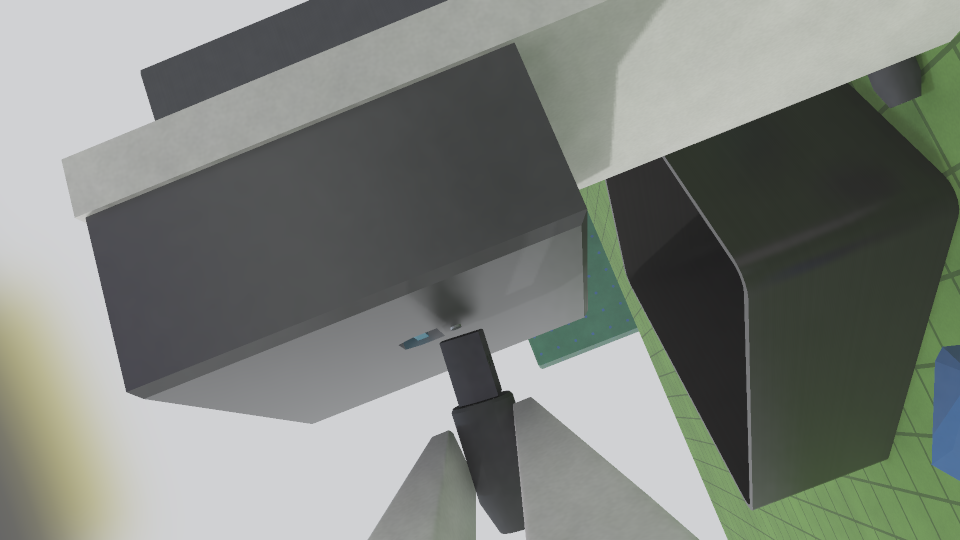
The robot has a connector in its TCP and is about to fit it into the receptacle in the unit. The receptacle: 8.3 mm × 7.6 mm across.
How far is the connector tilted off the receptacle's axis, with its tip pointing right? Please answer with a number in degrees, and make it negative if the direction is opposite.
2
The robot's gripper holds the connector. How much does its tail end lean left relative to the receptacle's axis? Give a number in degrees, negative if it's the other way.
2
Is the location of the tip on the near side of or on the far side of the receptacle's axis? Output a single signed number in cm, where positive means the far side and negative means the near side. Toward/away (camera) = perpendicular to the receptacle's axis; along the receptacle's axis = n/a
-0.17
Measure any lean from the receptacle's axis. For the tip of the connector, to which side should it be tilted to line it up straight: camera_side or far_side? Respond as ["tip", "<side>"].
["tip", "far_side"]
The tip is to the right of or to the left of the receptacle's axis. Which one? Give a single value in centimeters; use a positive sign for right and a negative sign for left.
0.69
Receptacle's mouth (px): (421, 339)
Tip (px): (460, 335)
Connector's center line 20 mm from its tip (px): (494, 443)
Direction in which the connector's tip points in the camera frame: [-0.30, -0.95, 0.06]
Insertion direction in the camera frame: [-0.35, -0.90, 0.27]
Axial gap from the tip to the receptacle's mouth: 0.20 cm
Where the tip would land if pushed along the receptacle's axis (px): (456, 324)
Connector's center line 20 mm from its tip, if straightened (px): (500, 442)
